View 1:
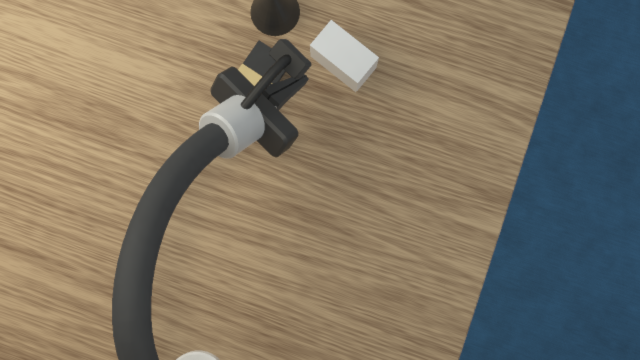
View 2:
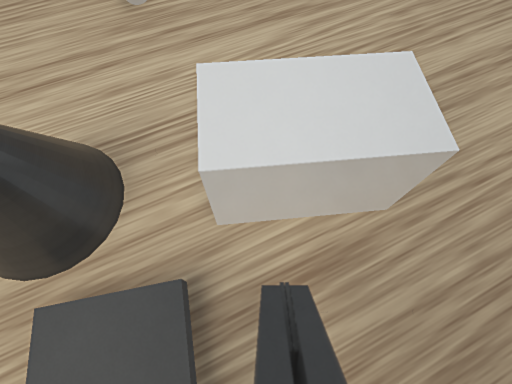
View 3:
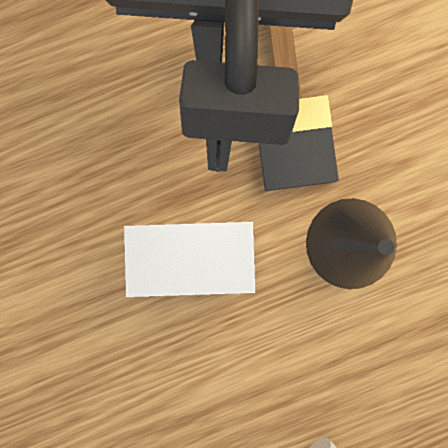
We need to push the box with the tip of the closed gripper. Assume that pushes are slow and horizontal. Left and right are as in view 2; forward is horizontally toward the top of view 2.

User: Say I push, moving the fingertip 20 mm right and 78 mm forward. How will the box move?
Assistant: It slides along with almost no turn.

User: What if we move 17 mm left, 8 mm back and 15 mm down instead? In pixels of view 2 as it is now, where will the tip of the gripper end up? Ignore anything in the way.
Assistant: (230, 326)

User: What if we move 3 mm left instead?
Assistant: (272, 298)
